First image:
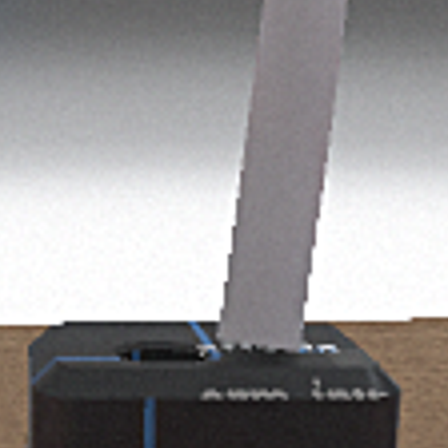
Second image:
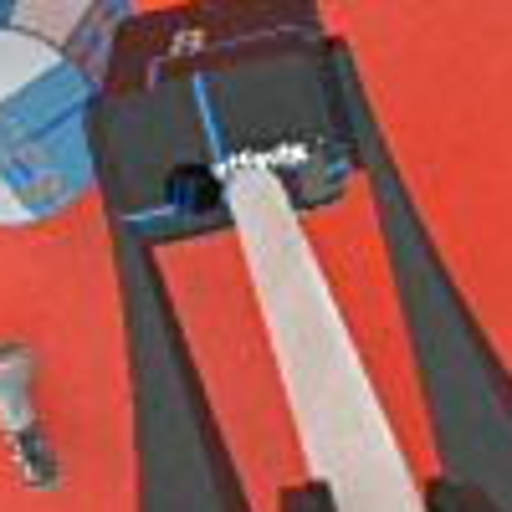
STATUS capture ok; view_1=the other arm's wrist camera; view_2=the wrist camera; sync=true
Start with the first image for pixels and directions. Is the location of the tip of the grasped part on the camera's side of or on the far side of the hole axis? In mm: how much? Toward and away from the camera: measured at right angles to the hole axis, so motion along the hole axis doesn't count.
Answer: 0.5 mm to the camera's side

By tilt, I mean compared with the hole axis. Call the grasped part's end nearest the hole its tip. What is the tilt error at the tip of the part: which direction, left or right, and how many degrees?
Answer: Left, 7°

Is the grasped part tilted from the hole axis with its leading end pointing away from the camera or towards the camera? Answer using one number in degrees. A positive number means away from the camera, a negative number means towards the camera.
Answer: -11
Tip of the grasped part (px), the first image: [257, 345]
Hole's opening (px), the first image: [162, 352]
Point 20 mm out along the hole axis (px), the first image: [166, 130]
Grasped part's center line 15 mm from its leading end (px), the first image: [282, 180]
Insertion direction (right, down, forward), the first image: [0.00, 0.98, 0.21]
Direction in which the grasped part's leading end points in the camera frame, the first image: [-0.15, 0.99, 0.04]
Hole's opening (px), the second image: [194, 191]
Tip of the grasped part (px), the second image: [254, 192]
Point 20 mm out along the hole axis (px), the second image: [186, 253]
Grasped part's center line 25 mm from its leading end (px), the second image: [270, 235]
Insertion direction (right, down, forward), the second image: [0.07, -0.47, 0.88]
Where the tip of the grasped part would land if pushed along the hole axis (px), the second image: [254, 189]
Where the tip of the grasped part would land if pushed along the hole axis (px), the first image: [257, 356]

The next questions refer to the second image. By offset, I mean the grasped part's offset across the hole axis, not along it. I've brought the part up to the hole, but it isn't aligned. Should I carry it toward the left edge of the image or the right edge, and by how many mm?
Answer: The left edge, 8.5 mm

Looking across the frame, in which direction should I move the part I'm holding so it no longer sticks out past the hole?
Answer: To the left.

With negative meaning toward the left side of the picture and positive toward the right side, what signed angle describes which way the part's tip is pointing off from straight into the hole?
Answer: -5°

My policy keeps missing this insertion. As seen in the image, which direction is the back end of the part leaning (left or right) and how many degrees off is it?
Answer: Right, 5 degrees
